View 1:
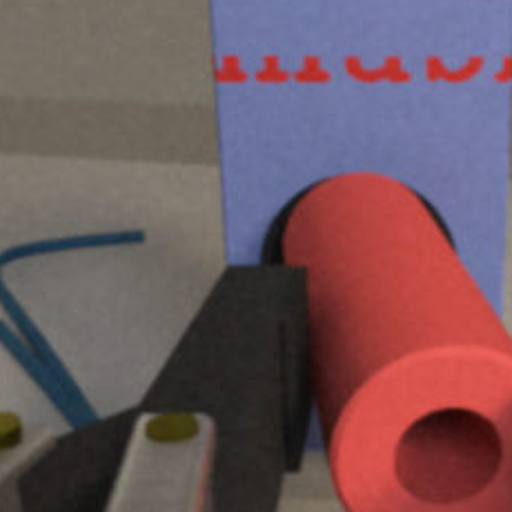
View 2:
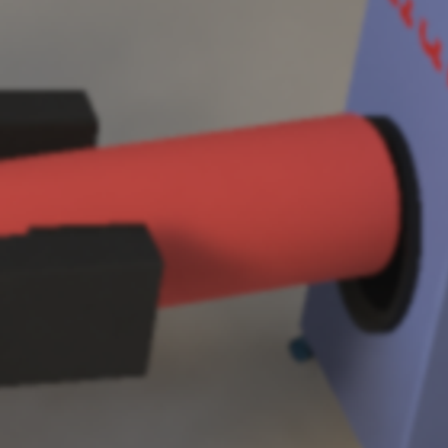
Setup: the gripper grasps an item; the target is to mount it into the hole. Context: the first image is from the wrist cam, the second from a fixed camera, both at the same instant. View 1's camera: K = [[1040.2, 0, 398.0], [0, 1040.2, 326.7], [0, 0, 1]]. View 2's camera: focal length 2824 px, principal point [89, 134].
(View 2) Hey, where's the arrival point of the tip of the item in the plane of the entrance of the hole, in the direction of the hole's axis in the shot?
[376, 193]
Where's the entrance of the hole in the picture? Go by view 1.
[358, 274]
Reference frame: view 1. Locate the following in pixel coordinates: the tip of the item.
[359, 246]
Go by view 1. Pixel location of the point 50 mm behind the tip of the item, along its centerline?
[412, 370]
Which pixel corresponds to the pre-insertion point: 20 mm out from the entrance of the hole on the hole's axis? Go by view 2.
[250, 226]
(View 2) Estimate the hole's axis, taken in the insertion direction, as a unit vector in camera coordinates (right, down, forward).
[0.96, -0.01, 0.27]
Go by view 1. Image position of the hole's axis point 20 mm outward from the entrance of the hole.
[352, 315]
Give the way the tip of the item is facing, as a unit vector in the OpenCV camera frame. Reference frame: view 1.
[-0.17, -0.39, 0.91]
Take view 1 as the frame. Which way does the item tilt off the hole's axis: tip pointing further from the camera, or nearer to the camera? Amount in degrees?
nearer, 0.2°
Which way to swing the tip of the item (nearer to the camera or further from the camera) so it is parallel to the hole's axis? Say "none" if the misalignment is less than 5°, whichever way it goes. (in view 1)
none
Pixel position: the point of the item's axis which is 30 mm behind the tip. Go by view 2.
[188, 219]
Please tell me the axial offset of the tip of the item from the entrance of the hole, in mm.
3 mm
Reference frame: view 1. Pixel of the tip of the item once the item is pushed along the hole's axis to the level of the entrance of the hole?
[360, 240]
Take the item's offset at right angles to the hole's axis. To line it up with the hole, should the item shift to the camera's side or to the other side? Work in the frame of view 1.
the other side
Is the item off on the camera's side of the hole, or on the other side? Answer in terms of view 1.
the camera's side
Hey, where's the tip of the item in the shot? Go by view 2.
[357, 193]
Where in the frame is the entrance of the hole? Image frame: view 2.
[368, 224]
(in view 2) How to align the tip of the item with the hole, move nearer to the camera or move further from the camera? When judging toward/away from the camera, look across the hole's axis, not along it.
further
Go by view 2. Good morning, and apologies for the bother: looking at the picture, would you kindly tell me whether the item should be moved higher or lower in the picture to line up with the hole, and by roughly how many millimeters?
Lower, by 5 mm
